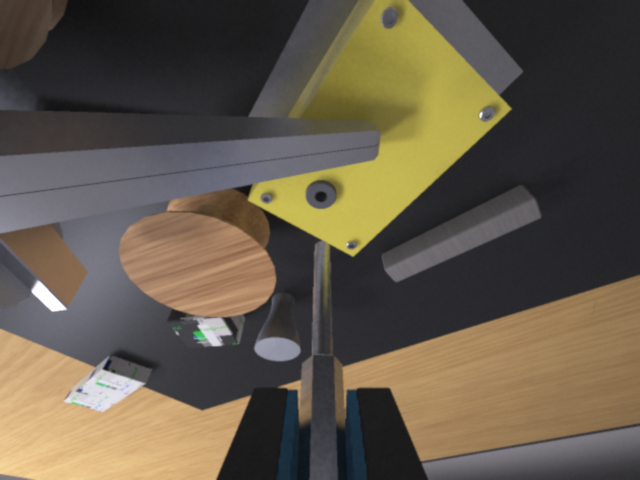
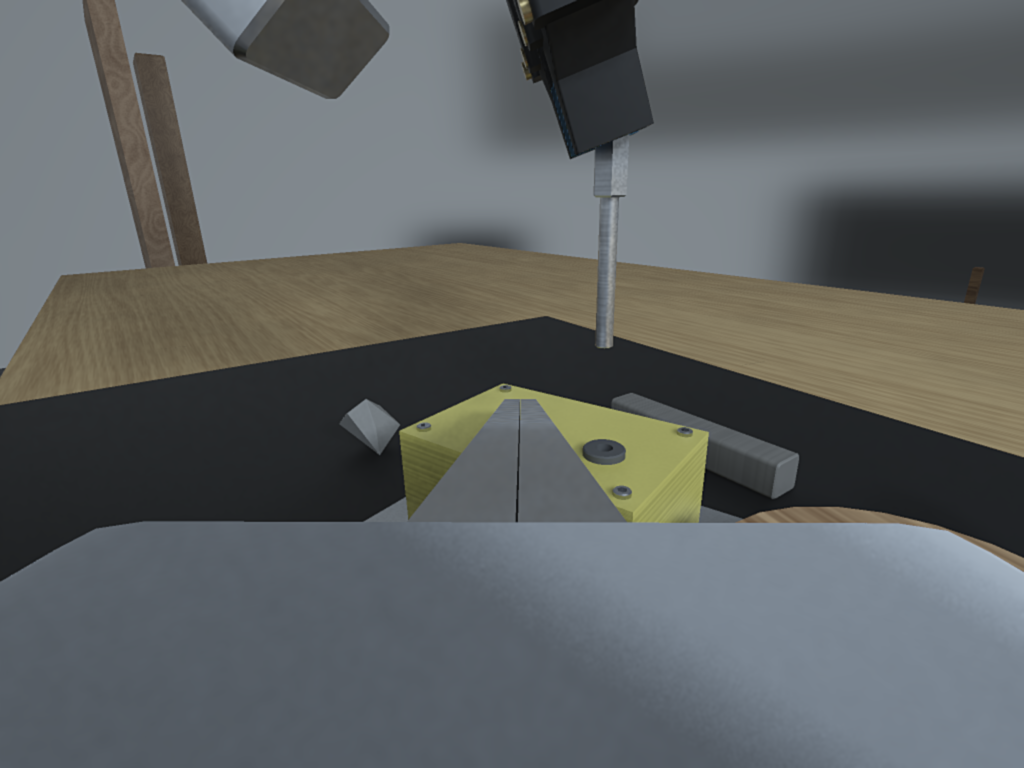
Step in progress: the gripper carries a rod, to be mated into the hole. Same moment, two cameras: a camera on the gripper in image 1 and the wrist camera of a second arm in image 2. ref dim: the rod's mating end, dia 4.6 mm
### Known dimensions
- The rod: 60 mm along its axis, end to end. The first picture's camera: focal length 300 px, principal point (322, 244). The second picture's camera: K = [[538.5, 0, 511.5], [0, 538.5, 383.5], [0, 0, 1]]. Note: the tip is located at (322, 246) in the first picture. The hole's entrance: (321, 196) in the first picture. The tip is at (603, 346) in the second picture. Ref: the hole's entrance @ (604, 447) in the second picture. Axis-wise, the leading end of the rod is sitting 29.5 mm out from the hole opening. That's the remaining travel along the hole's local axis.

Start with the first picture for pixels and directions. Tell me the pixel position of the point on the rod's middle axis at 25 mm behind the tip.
(322, 314)
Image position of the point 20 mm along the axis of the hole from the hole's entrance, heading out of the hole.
(320, 229)
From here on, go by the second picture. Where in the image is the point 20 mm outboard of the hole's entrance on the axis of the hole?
(606, 380)
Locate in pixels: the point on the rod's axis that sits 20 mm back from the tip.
(606, 269)
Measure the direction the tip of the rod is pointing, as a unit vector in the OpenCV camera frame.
[0.02, 0.94, 0.34]
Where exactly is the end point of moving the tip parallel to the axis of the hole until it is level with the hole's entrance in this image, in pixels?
(600, 446)
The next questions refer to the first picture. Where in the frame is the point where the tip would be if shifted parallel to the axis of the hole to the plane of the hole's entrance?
(322, 194)
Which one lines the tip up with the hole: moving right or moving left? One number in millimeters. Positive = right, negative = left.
-0.5
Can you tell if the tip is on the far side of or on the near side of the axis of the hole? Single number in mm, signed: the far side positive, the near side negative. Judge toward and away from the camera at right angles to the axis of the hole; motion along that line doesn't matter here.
-1.1
